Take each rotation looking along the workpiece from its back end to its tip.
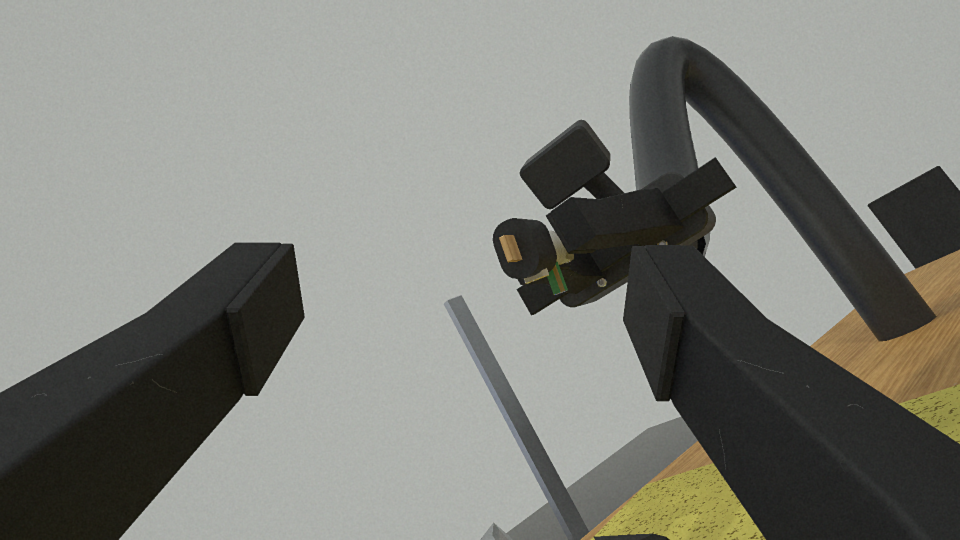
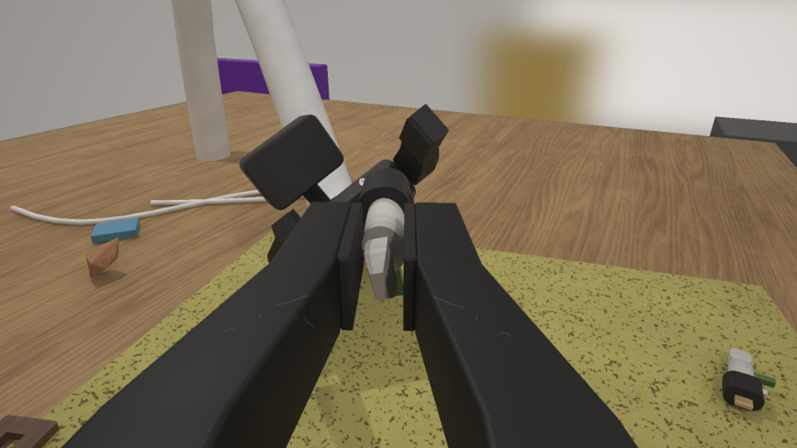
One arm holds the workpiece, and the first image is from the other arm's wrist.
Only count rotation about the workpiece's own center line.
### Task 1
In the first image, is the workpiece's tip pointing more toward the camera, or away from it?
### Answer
Toward

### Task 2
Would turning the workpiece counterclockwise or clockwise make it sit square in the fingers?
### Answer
Clockwise
